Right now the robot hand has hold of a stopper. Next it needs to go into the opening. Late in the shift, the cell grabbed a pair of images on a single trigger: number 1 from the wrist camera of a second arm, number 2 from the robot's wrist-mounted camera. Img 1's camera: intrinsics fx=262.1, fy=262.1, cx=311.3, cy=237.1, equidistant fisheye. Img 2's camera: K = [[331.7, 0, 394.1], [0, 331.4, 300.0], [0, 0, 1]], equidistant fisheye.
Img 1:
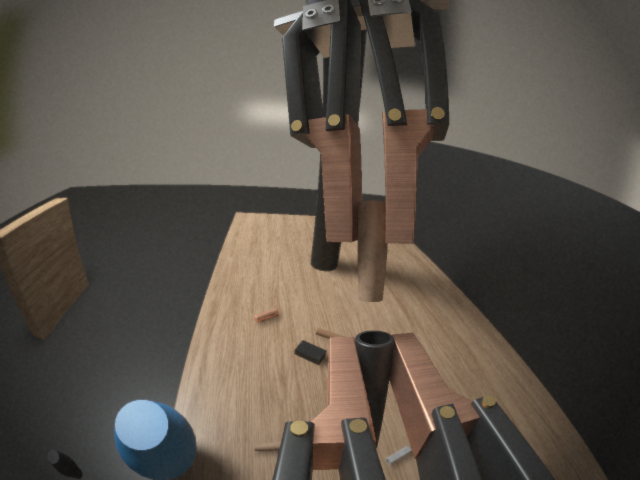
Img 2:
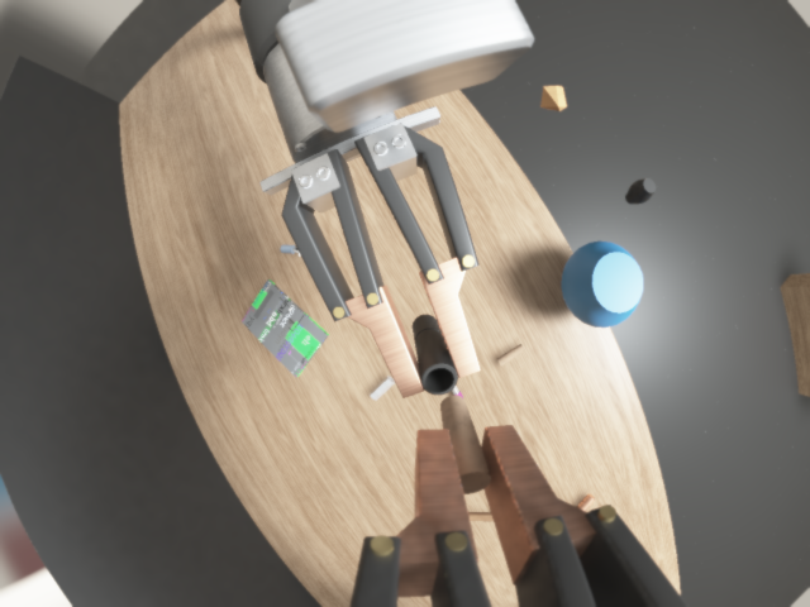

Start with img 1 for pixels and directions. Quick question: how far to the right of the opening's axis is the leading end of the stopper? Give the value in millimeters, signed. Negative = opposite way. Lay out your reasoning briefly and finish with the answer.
Tip at [370, 299], opening at [374, 337]
Gap along the axis ≈ 14.9 mm
Pushed straight in, it lands at [368, 334]
Its miss has a component of 6.8 px to the left
Scale that way ≈ 2.51 px/mm
Offset = 6.8 / 2.51 = 2.7 mm
Final answer: -2.7
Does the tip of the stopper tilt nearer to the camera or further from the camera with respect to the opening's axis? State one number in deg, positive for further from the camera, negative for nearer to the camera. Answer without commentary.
-7
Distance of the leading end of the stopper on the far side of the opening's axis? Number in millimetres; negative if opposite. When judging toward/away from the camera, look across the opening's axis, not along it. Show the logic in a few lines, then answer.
Img 1: tip at [370, 299], opening at [374, 337]
Img 2: tip at [452, 404], opening at [439, 380]
Let g be the gap along the axis, d the offset away from img 1's camera, and s the offset to the right in img 1
s ≈ -2.7 mm
In img 1 it looks 14.6 mm out along the axis: 0.91 g + 0.42 d + 0.01 s = 14.6
In img 2 it looks 10.4 mm out along the axis: 0.53 g + 0.84 d - 0.12 s = 10.4
Solving: g = 14.9 mm, d = 2.6 mm
Final answer: 2.6
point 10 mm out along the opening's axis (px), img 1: [376, 314]
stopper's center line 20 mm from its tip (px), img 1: [372, 248]
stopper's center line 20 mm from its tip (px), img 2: [461, 442]
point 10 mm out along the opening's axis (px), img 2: [443, 393]
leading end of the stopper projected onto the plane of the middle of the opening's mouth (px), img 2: [446, 384]
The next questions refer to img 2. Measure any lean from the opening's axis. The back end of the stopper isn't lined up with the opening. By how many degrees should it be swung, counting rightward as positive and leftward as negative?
+2°
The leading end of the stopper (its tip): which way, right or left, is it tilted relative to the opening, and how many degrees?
Right, 2°
